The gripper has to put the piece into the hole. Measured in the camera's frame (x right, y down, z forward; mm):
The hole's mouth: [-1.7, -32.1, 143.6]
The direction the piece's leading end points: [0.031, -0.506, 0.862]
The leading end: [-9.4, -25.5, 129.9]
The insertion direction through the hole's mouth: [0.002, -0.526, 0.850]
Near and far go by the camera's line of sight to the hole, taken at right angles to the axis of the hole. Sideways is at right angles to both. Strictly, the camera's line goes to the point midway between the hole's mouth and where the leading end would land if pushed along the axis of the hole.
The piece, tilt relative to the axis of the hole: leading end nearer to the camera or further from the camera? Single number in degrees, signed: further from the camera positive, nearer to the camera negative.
+1.1
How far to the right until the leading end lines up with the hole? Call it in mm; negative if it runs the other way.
+7.7
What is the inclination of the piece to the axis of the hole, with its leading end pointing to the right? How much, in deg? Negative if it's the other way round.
+1.8
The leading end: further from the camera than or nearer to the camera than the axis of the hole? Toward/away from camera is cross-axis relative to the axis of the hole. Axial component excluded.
Nearer
